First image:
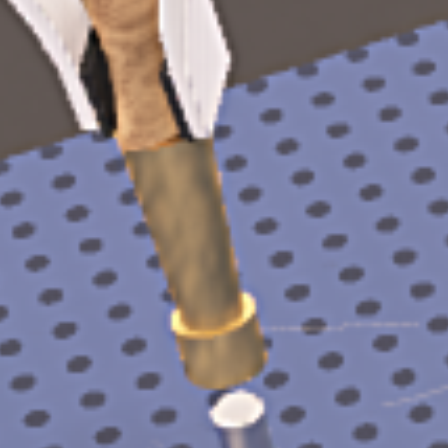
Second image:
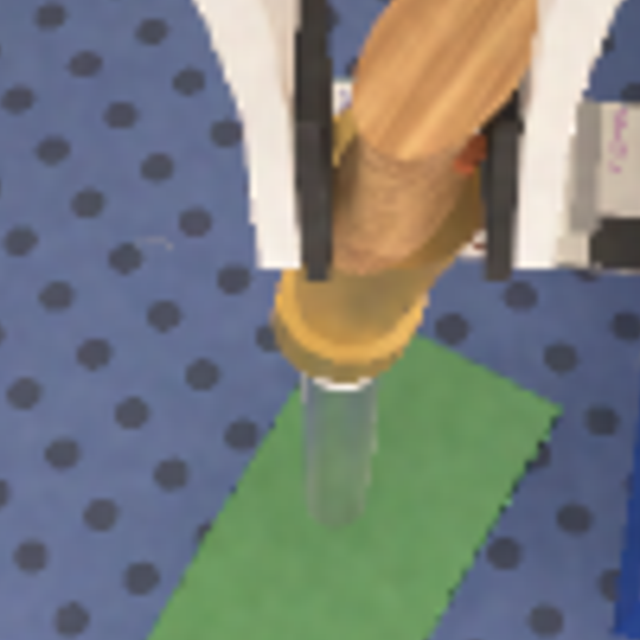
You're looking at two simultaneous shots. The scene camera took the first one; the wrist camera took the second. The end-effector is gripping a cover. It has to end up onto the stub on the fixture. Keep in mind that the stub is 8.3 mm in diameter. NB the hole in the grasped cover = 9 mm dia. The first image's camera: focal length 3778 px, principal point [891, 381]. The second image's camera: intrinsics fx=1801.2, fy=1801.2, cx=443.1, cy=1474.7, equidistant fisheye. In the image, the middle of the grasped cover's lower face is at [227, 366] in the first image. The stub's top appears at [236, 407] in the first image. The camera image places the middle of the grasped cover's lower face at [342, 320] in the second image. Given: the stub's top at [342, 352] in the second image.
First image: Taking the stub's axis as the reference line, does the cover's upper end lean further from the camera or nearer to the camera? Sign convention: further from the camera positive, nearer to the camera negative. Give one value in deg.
9
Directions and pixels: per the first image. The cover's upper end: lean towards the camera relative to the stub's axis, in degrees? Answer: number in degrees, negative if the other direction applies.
-9
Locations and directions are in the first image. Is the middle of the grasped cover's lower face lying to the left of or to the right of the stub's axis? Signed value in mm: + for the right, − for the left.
0.2
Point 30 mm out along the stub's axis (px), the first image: [200, 270]
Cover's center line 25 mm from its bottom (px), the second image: [367, 254]
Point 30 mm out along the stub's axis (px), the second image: [348, 234]
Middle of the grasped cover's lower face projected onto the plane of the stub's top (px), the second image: [340, 352]
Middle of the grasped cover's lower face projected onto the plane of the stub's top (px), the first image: [237, 406]
